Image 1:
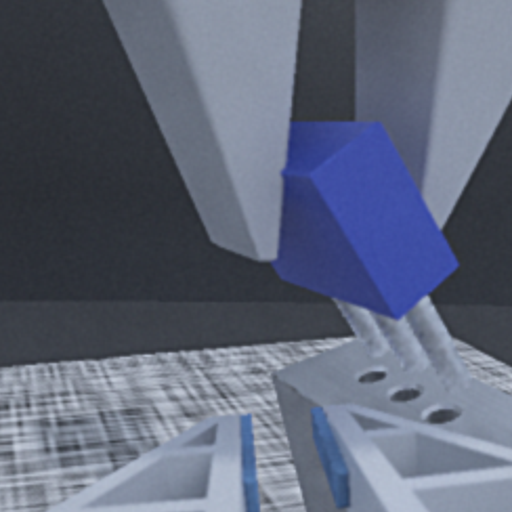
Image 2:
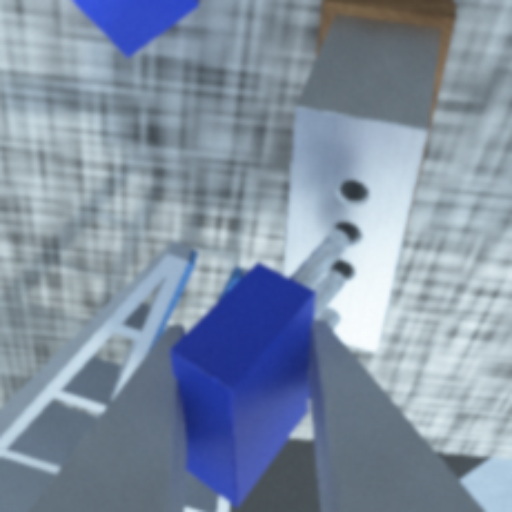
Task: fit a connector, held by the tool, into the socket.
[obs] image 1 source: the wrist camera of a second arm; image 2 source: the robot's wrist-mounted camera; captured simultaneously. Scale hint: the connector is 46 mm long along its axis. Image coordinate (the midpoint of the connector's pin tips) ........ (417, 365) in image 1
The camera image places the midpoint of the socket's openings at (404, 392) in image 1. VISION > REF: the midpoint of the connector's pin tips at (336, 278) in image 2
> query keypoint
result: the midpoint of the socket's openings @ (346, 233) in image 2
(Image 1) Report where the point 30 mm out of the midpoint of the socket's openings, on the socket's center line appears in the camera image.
(375, 238)

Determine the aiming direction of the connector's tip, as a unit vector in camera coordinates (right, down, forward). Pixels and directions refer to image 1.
[0.51, 0.73, 0.46]

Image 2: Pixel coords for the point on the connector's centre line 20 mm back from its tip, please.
(286, 337)

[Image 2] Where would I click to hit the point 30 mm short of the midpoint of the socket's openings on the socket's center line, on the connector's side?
(320, 338)

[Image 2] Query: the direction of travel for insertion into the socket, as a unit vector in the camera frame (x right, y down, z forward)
[0.29, -0.57, 0.77]

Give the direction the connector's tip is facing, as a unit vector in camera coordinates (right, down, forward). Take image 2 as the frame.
[0.60, -0.47, 0.64]

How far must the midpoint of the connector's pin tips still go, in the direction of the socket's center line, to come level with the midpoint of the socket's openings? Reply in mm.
8 mm

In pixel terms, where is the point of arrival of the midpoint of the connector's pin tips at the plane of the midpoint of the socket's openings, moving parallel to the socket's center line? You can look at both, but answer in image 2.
(342, 254)

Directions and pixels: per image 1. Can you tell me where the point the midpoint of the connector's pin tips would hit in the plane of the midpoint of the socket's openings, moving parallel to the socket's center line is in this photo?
(423, 404)

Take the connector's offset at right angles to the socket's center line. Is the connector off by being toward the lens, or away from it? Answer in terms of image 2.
Away from the lens, 7 mm.

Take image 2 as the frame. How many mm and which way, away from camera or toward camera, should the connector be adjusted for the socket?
7 mm toward the camera.

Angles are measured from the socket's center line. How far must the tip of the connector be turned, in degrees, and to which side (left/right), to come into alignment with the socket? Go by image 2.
20 degrees, left

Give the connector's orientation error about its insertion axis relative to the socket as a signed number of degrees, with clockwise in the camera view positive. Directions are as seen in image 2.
-3°

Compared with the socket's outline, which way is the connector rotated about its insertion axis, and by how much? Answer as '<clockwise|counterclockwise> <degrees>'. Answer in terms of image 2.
counterclockwise 3

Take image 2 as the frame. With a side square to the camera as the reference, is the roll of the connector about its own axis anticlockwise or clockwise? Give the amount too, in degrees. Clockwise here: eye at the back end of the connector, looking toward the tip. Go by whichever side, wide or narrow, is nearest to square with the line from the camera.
23 deg anticlockwise
